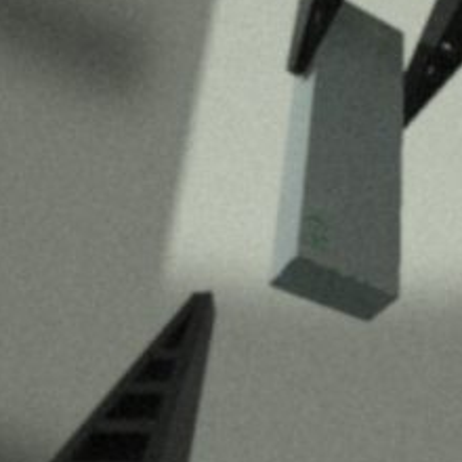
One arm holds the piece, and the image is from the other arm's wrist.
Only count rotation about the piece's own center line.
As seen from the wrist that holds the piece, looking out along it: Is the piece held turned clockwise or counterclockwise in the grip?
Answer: clockwise

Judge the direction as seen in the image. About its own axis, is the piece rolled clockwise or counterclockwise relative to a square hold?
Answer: counterclockwise

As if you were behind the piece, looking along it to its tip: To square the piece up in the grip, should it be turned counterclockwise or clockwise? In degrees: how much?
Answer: counterclockwise, 9°

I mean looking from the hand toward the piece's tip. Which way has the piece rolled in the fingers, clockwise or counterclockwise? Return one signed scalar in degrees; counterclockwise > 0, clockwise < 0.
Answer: -9
